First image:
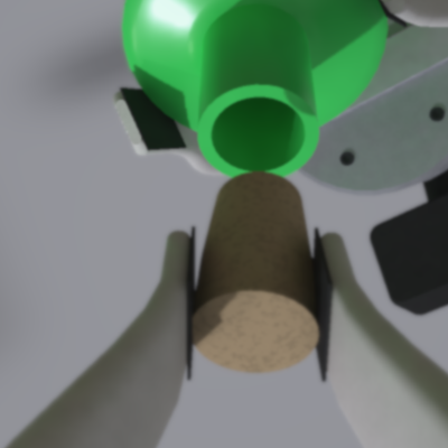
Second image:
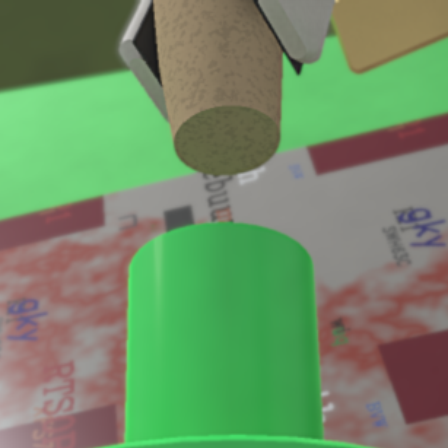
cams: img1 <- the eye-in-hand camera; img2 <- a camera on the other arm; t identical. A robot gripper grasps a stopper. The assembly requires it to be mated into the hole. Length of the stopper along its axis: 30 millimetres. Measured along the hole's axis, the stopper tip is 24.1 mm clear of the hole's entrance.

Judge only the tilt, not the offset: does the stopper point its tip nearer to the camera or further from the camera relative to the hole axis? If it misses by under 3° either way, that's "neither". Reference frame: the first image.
neither

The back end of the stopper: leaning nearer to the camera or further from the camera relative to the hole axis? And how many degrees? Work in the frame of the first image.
nearer, 0.4°

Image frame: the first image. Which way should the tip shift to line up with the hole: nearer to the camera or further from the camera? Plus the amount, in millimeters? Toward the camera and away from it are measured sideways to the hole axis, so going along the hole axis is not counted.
further, 3 mm

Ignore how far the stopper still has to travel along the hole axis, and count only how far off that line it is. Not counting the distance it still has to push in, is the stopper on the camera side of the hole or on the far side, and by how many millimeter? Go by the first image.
On the camera side, 3 mm.

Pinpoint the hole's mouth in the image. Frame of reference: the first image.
(258, 135)

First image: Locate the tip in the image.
(258, 204)

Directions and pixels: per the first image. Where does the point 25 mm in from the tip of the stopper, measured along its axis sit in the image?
(254, 309)

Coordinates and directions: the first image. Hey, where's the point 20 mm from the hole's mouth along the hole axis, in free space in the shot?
(260, 201)

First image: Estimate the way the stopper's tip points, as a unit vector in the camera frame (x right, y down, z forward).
[0.06, -0.70, 0.71]

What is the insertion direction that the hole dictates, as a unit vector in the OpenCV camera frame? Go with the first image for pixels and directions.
[0.01, -0.70, 0.71]

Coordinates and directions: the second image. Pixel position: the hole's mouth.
(221, 274)

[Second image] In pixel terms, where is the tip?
(227, 142)

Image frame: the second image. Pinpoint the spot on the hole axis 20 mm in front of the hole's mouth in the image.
(219, 153)

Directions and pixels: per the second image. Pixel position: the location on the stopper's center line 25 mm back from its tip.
(217, 16)

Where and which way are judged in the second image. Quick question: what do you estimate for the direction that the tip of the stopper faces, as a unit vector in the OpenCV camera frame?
[0.04, 0.89, -0.45]

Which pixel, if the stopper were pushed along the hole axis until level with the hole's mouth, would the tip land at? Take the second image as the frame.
(230, 284)

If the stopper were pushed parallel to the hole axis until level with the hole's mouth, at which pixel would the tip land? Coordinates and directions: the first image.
(256, 123)

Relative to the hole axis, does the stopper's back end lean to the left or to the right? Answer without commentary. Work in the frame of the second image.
left

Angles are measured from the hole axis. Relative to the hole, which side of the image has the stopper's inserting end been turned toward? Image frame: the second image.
Right
